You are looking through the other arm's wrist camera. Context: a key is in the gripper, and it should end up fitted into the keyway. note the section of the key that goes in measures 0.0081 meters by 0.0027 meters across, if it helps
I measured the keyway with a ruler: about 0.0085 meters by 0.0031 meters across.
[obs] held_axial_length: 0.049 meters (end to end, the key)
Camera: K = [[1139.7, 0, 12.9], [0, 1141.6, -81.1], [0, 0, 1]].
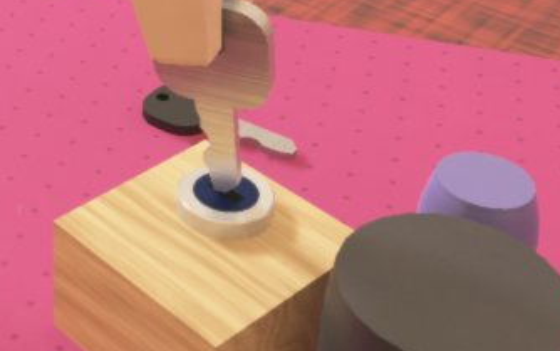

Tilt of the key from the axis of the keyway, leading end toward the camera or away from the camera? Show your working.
If it were straight, the key would be seen about 53° from end-on
It's seen about 45° from end-on
Its back end leans 53 - 45 = 8° toward the camera, so its leading end points away from the camera
Final answer: Away
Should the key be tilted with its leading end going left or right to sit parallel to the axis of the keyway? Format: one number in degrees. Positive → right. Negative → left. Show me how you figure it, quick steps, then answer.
Leading end at (222, 186)
30 mm back along its center line: (213, 76)
If it were straight, that would be at (230, 64)
The difference has a component of 15.8 px left
At about 5.07 px/mm, that's 15.8 / 5.07 = 3.1 mm
Its back end leans asin(3.1 / 30) = 6° that way, so its leading end points right
Final answer: -6
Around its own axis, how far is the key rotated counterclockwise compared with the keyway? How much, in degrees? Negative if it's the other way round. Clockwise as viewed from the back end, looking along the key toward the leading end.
23
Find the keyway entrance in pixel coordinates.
(226, 191)
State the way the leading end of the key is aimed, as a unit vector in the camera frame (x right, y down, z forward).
[0.15, 0.85, 0.51]
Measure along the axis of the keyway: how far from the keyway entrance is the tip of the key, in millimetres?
1.4 mm
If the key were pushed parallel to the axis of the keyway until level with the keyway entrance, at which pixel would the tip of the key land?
(221, 192)
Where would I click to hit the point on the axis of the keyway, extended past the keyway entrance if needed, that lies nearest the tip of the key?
(226, 186)
